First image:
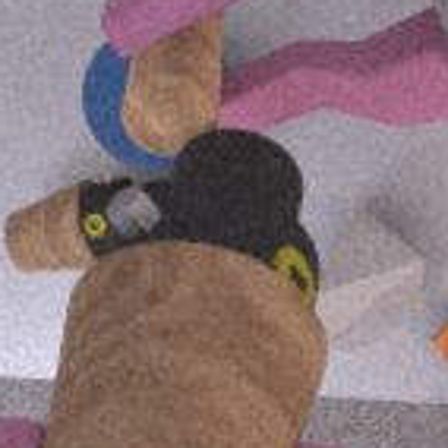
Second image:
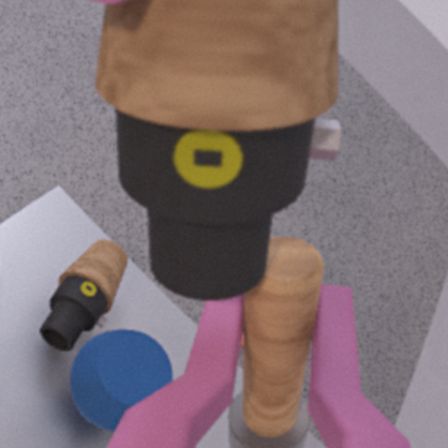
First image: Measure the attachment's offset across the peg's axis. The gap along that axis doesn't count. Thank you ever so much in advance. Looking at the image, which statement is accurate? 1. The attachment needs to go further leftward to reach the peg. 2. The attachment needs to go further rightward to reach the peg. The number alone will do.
1

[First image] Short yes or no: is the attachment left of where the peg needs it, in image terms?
No

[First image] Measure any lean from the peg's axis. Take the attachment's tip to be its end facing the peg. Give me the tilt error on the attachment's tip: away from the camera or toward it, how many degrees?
Toward the camera, 2.5°

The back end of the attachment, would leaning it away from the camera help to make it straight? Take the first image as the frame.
No

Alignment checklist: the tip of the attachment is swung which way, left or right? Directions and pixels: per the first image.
right

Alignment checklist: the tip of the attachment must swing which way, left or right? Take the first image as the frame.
left

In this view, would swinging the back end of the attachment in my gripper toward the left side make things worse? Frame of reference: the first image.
Yes

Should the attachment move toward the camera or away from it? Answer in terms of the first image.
toward
